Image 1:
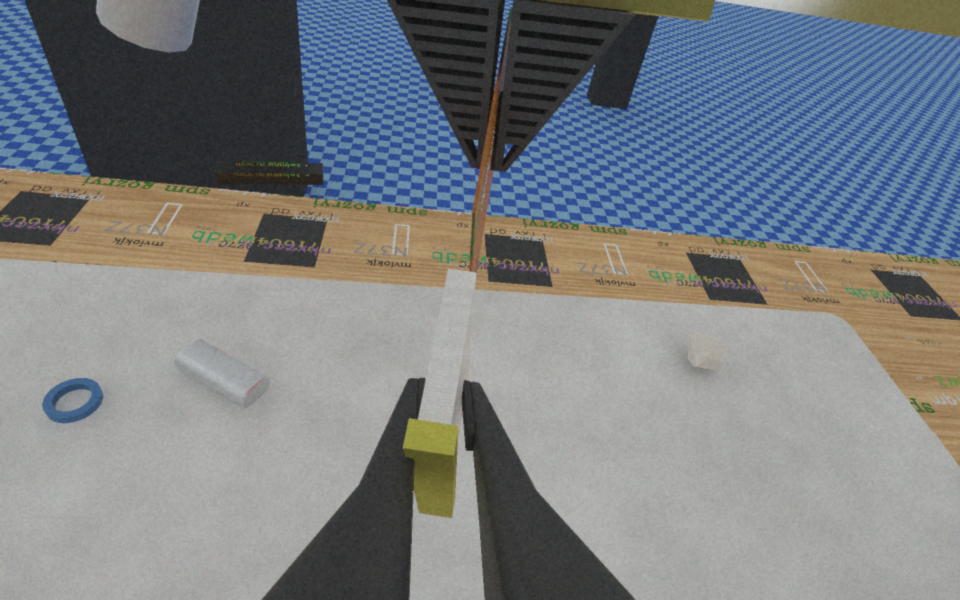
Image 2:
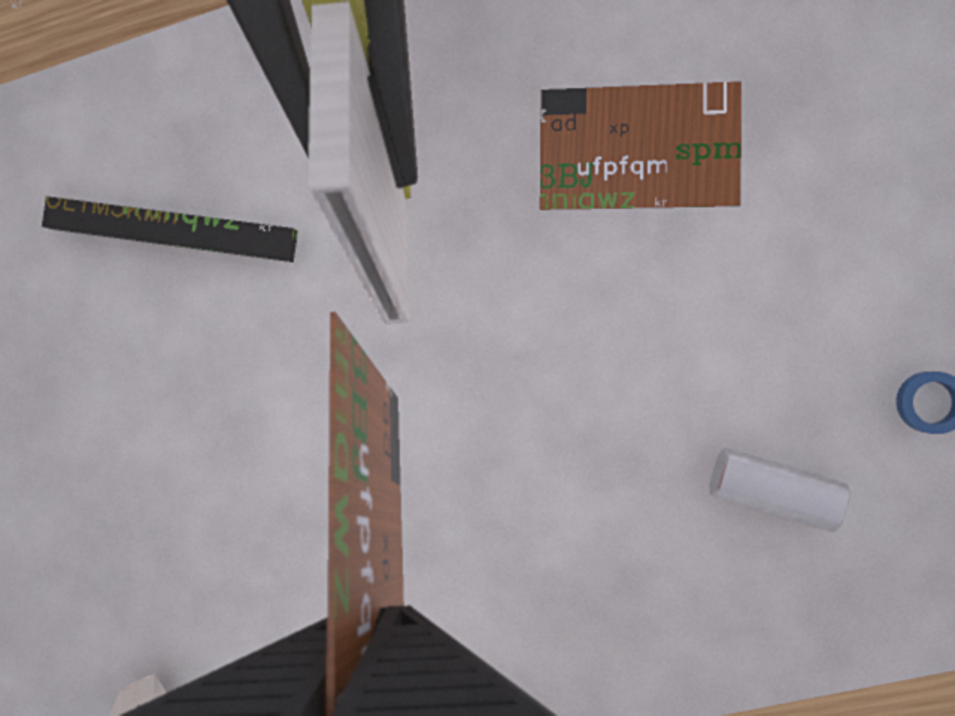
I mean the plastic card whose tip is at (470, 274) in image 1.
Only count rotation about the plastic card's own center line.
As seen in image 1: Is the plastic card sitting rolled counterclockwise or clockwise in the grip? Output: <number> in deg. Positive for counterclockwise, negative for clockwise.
0
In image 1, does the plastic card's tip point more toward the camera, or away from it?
Toward
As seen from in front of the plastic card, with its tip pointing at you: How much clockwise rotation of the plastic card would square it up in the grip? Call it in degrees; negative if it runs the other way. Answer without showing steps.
0
